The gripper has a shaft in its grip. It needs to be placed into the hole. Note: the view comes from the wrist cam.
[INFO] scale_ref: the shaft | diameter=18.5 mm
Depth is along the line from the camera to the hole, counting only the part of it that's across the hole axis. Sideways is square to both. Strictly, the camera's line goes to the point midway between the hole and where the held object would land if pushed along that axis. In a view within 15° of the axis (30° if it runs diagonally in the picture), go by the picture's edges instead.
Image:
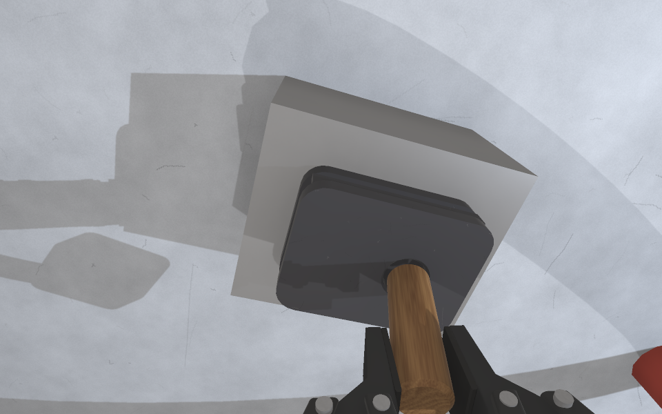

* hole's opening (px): (405, 278)
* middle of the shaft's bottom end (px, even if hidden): (407, 279)
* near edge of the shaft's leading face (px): (403, 265)
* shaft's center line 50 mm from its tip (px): (420, 374)
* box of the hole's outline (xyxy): [383, 260, 427, 295]
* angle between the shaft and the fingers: 8.3°
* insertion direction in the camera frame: [-0.04, -0.45, 0.89]
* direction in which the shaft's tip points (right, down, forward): [0.10, -0.45, 0.89]
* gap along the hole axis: 1.2 mm
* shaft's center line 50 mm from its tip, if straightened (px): (441, 375)
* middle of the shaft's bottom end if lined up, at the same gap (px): (405, 280)
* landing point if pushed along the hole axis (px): (407, 277)
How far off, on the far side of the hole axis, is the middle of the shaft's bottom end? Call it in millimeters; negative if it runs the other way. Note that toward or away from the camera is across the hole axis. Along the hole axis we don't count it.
-0.3
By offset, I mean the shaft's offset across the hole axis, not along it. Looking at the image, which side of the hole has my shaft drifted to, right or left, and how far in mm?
Right, 0.9 mm
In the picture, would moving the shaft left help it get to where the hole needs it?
Yes
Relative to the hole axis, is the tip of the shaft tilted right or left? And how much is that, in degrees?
right, 7.5°
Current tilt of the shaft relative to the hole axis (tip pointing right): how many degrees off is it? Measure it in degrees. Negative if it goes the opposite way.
+7.5
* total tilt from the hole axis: 8.0°
